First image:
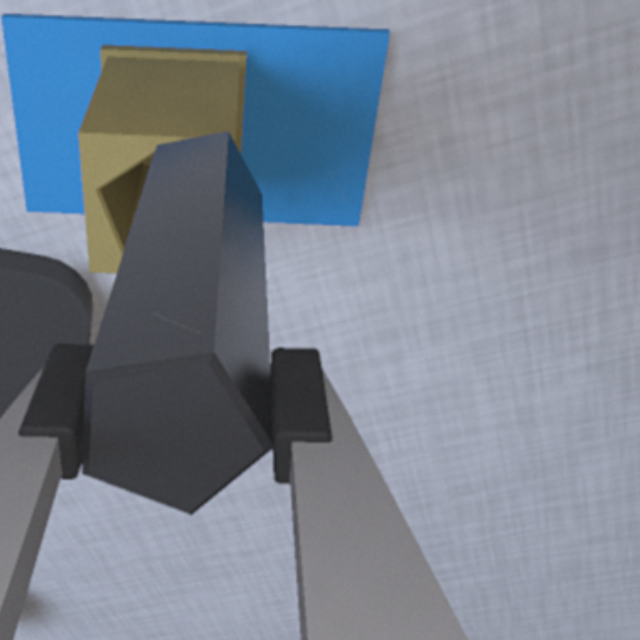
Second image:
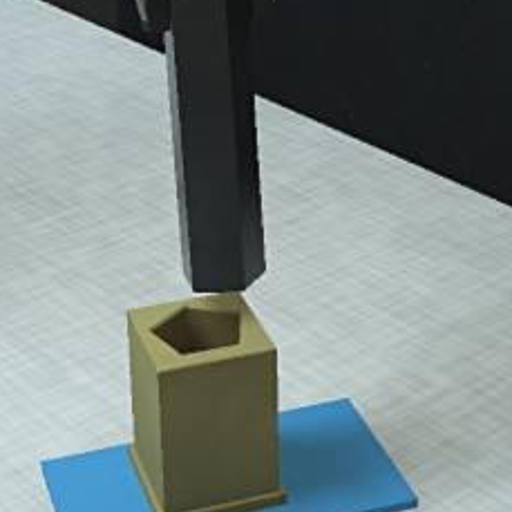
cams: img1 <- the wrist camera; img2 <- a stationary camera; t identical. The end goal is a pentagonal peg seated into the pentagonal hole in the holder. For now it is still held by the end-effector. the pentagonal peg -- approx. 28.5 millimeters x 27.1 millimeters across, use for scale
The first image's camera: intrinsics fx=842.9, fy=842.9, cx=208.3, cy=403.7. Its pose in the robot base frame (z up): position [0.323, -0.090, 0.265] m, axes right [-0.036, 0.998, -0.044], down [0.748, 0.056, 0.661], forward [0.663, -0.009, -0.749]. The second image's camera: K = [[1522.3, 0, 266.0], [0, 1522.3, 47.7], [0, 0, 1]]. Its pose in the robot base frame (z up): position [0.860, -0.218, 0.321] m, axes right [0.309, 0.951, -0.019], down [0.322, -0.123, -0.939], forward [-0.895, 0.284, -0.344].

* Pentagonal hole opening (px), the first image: (157, 210)
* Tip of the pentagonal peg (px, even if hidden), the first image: (202, 184)
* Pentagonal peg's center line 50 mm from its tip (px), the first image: (191, 266)
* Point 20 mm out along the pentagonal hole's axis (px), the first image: (150, 250)
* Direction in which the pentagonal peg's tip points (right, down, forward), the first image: [0.04, -0.54, 0.84]
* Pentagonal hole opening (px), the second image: (199, 328)
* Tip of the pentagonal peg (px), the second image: (223, 280)
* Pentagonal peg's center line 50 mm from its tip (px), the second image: (212, 137)
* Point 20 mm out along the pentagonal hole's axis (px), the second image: (197, 274)
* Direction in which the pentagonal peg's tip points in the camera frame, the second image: [0.06, 0.98, 0.21]
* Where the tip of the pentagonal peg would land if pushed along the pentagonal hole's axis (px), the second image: (224, 303)
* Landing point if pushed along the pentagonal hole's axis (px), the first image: (204, 168)

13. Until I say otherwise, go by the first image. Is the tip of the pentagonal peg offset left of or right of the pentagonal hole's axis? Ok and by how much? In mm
Right, 10.4 mm

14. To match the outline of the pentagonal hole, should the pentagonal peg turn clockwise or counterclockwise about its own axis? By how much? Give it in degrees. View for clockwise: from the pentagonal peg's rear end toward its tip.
Counterclockwise, 23°

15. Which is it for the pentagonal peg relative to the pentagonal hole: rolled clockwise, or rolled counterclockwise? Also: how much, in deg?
Clockwise, 23°

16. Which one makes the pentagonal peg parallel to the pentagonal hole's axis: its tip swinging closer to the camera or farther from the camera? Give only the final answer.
Closer

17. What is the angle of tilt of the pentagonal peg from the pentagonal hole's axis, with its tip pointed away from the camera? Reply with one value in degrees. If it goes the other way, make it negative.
9

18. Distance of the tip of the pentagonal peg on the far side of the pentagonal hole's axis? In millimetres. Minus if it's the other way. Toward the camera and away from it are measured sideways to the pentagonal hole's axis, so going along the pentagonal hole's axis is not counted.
-14.1

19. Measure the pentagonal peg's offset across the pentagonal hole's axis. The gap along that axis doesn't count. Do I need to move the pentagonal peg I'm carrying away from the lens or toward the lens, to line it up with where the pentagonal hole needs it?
I need to move it away from the lens.

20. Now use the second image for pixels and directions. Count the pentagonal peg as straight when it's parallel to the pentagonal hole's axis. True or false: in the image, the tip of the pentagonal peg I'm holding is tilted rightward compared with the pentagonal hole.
True
